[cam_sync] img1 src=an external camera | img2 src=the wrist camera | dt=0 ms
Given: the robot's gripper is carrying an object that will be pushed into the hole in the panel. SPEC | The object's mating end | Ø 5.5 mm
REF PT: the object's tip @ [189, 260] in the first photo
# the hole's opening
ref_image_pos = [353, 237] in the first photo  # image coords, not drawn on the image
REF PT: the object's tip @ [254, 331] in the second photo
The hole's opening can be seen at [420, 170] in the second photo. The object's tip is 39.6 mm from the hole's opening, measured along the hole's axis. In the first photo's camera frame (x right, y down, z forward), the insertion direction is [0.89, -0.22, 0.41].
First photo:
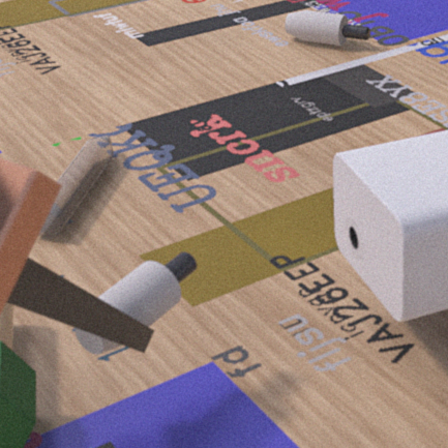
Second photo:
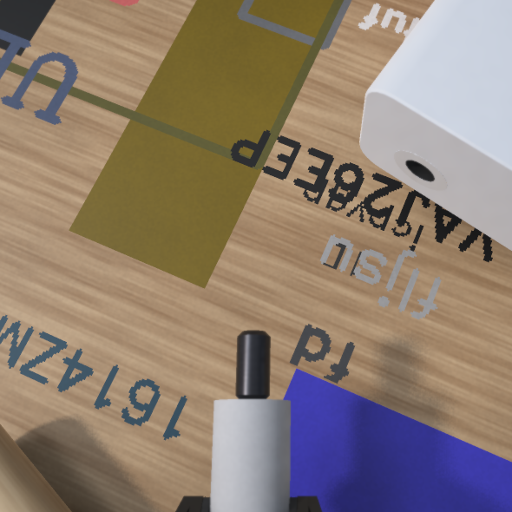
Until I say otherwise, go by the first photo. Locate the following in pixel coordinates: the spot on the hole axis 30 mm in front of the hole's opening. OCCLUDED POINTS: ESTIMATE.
[238, 265]
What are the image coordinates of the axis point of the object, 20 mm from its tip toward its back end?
[134, 304]
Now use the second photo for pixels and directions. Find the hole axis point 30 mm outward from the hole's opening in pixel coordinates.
[323, 309]
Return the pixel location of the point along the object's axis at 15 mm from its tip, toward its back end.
[251, 426]
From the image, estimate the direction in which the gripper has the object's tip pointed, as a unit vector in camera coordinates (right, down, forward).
[0.00, -0.96, 0.29]
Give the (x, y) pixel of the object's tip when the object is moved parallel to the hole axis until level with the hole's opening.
[385, 149]
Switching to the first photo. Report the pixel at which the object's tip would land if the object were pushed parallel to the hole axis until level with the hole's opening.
[342, 224]
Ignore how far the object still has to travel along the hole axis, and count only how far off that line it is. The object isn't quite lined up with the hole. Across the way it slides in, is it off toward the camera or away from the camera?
away
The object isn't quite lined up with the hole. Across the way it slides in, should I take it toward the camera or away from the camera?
toward
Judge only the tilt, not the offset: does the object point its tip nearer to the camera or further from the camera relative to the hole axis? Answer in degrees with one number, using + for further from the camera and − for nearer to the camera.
+29
